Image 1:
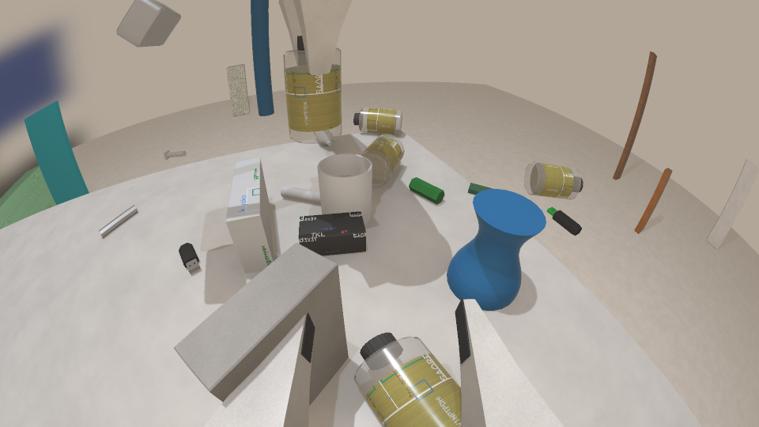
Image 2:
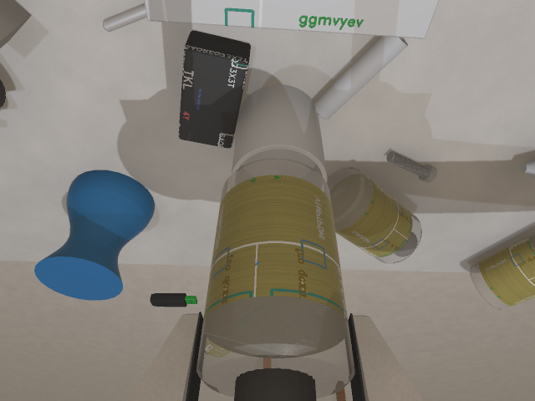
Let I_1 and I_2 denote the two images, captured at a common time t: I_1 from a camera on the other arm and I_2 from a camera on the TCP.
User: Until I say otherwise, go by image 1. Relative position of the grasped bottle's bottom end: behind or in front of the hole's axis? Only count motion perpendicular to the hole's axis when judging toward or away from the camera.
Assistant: in front
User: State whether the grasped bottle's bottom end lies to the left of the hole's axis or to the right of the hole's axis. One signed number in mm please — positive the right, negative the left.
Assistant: -25.5
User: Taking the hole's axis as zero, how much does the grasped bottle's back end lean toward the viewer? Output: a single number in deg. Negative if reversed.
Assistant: 0
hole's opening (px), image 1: (344, 164)
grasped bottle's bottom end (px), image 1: (315, 134)
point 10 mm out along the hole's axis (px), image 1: (344, 155)
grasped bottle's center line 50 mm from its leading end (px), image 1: (312, 79)
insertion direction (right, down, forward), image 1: [-0.03, 0.81, 0.59]
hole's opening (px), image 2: (278, 183)
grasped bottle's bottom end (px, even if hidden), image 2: (275, 196)
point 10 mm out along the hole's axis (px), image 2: (278, 196)
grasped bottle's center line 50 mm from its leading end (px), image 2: (275, 302)
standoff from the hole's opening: 35.7 mm
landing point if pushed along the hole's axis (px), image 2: (275, 145)
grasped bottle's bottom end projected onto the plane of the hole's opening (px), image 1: (318, 170)
